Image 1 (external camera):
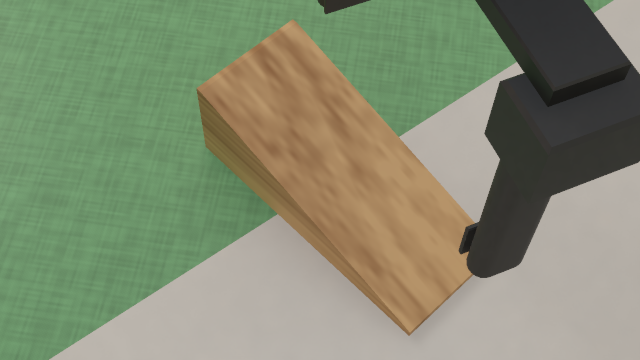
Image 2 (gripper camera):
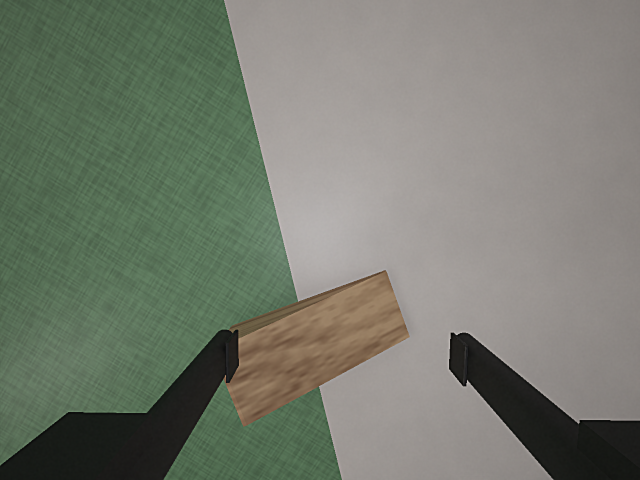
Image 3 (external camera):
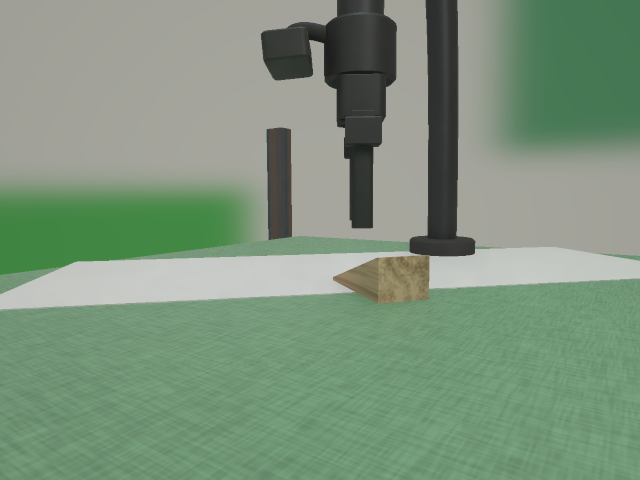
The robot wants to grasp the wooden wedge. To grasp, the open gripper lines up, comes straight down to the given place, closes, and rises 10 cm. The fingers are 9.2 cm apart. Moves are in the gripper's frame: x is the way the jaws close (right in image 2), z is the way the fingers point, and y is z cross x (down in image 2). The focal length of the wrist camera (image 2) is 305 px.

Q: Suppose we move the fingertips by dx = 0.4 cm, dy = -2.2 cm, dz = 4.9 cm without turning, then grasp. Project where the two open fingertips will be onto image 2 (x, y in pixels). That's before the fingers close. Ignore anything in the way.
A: [267, 276] and [424, 277]

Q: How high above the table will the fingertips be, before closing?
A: 0.8 cm

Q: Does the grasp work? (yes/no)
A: no

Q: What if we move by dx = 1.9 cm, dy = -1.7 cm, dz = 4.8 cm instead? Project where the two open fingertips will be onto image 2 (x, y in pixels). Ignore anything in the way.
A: [292, 283] and [448, 285]

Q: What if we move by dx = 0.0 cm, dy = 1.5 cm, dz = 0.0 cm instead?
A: [239, 380] and [447, 383]

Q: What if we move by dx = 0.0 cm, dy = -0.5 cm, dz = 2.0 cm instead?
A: [249, 320] and [433, 323]

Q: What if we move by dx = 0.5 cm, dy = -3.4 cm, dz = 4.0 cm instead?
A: [266, 257] and [431, 259]

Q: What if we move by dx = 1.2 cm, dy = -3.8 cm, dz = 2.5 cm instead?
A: [273, 254] and [455, 256]
